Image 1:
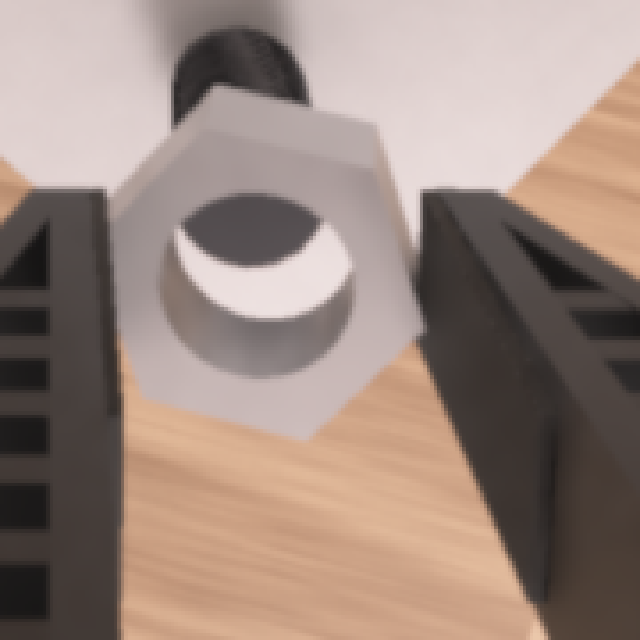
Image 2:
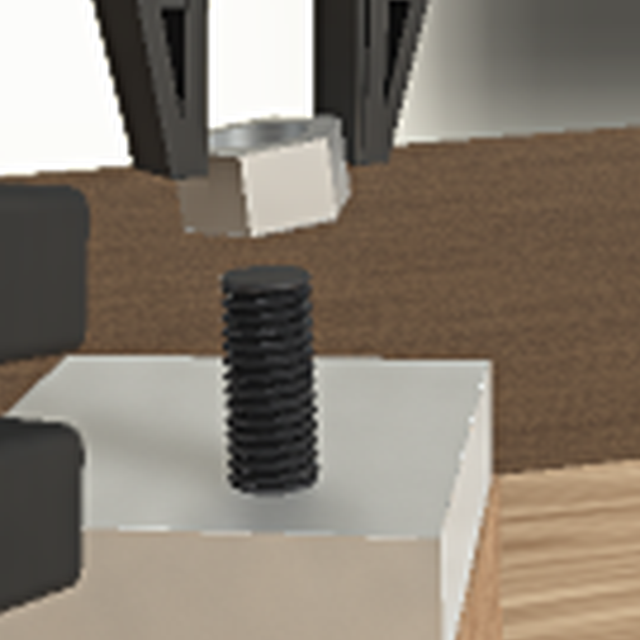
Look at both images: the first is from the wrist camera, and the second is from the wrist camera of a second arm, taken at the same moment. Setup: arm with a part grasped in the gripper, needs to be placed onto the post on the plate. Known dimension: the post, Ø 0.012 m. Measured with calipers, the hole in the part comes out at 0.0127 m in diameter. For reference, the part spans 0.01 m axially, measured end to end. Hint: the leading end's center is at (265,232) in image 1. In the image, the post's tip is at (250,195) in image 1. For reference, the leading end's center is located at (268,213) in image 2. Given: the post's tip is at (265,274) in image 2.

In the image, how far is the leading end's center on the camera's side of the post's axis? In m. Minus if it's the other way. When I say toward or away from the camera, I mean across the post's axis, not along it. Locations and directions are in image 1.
-0.0001
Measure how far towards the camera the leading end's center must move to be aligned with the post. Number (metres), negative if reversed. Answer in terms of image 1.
0.0001
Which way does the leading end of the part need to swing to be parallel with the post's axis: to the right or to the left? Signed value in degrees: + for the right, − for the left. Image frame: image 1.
-6
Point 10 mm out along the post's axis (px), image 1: (256,243)
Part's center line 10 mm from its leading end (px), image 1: (256,285)
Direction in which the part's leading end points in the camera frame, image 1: [0.17, -0.21, 0.96]
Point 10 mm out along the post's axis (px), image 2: (262,196)
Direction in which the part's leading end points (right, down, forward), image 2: [0.13, 0.96, 0.23]
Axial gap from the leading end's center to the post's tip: 0.0077 m
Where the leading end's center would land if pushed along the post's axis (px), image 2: (270,273)
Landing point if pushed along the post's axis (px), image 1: (261,195)
